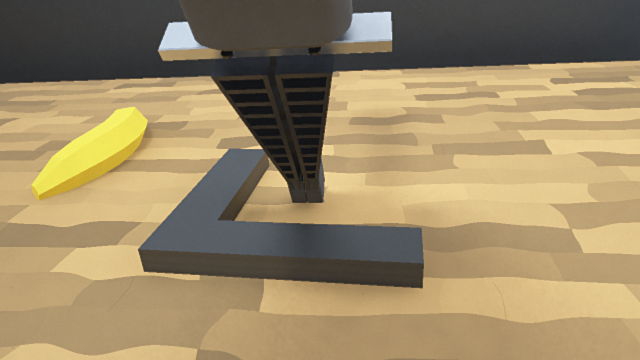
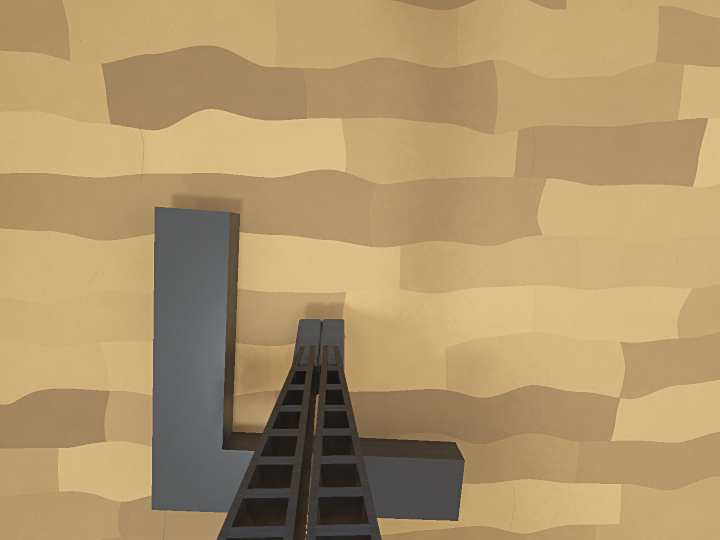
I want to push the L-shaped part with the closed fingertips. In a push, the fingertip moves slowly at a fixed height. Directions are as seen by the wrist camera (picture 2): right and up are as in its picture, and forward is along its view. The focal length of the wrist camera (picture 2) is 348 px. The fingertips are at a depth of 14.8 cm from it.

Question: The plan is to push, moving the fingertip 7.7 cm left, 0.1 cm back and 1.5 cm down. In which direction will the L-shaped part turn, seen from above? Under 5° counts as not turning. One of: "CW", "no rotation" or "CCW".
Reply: CCW
